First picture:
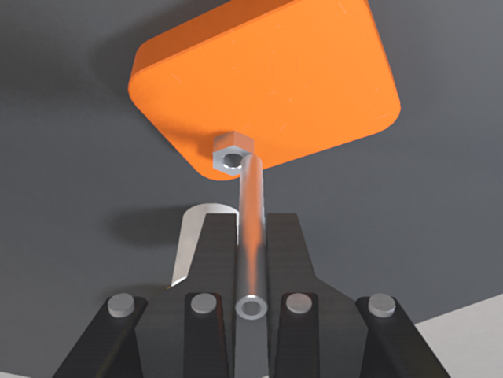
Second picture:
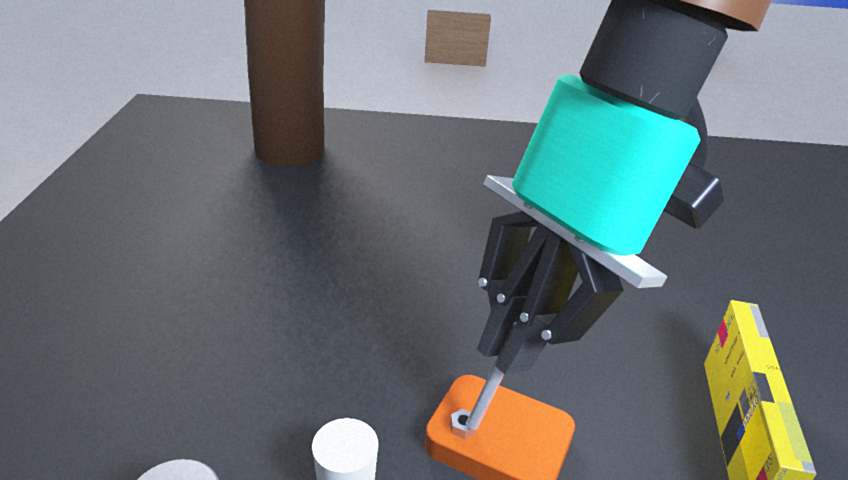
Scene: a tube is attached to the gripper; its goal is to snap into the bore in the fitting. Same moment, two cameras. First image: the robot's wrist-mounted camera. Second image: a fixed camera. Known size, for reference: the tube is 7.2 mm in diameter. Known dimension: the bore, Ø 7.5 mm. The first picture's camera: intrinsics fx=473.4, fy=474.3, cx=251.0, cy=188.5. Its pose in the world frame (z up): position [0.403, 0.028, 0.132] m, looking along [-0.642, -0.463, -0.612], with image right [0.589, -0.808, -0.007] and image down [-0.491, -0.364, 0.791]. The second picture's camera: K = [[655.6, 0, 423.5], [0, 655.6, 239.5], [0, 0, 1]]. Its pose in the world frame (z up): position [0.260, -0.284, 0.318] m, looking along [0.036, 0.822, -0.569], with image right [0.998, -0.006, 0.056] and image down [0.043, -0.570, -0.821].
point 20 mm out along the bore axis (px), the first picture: (231, 209)
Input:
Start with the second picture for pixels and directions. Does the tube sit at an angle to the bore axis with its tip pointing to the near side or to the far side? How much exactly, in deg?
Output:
15° to the near side
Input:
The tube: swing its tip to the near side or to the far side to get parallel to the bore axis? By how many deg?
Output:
15° to the far side
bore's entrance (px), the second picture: (464, 419)
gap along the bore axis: 1.5 mm
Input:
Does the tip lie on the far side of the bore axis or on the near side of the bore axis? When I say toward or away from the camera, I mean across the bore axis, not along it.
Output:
near side
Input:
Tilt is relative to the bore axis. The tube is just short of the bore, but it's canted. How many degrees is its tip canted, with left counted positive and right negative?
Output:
+15°
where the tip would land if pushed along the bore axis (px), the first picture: (251, 160)
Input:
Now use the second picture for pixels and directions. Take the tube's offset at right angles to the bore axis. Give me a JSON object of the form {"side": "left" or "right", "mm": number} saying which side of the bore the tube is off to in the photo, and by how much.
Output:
{"side": "right", "mm": 4.8}
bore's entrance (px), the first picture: (233, 161)
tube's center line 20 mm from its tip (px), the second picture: (485, 396)
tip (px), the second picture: (472, 425)
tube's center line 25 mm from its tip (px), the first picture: (251, 203)
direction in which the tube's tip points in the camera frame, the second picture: [-0.35, 0.87, 0.35]
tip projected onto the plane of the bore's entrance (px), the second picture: (471, 426)
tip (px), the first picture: (251, 163)
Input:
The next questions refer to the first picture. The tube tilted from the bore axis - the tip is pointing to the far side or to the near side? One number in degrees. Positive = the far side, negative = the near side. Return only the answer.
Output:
21
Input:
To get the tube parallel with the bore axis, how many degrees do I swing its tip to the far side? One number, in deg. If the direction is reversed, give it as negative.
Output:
-21
